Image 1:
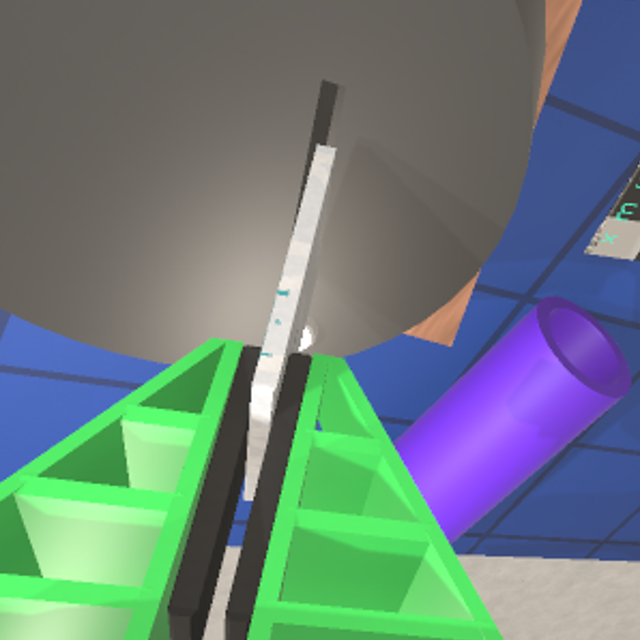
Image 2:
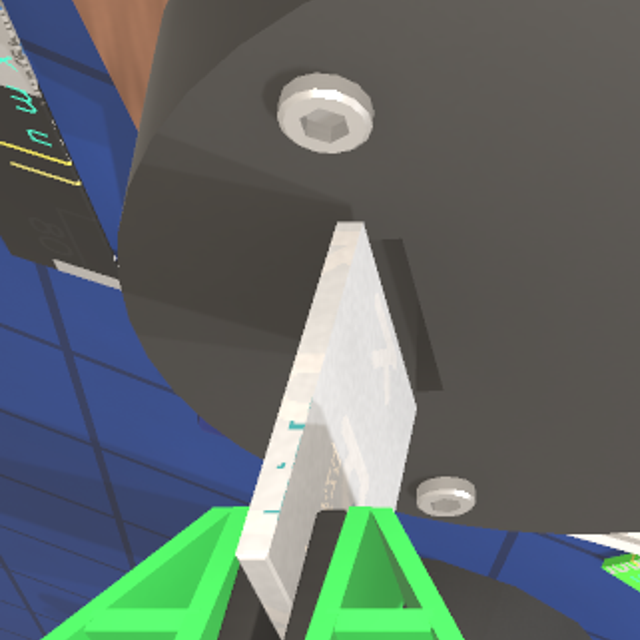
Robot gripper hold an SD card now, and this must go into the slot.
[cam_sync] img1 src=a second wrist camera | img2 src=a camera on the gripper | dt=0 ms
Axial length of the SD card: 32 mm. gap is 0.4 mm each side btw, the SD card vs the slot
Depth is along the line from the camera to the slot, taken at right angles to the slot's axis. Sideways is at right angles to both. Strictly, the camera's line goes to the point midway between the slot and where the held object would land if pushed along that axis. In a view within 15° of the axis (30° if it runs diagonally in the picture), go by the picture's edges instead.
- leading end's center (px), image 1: [317, 214]

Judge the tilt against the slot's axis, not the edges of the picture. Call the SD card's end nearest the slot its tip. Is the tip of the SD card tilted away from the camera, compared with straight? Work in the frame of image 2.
Yes

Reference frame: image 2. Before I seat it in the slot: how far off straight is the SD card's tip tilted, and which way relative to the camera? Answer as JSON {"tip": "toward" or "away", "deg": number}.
{"tip": "away", "deg": 7}
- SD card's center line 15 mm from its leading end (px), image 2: [346, 456]
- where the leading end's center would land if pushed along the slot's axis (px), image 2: [382, 294]

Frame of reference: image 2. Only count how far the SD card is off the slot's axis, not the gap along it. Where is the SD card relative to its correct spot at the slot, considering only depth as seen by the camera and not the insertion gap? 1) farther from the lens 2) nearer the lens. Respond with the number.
2

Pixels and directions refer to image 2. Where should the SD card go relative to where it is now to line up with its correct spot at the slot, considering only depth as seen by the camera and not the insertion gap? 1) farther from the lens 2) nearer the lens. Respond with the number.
1

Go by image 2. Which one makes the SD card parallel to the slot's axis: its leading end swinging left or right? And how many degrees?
8° left

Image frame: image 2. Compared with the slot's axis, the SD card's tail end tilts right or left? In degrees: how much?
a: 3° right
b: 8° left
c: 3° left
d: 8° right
b
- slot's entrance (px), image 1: [316, 167]
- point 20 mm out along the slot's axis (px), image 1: [263, 273]

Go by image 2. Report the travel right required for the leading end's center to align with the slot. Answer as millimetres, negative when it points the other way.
2.5

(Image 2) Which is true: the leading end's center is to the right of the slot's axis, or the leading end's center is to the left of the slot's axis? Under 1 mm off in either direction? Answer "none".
left
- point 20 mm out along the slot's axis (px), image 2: [402, 516]
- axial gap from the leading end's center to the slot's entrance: 3.0 mm
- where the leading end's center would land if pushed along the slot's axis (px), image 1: [324, 200]
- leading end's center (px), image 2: [380, 321]
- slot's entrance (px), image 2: [409, 322]

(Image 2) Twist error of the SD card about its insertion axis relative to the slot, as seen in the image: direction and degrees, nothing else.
counterclockwise 2°

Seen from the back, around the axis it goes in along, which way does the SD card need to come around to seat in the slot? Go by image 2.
Clockwise
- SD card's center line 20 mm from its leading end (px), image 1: [283, 349]

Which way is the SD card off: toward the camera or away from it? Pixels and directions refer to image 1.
Away from the camera, 4.3 mm.

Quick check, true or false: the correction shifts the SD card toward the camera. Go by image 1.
True

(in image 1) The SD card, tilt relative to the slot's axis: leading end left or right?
left

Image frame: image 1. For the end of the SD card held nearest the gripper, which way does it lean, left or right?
right
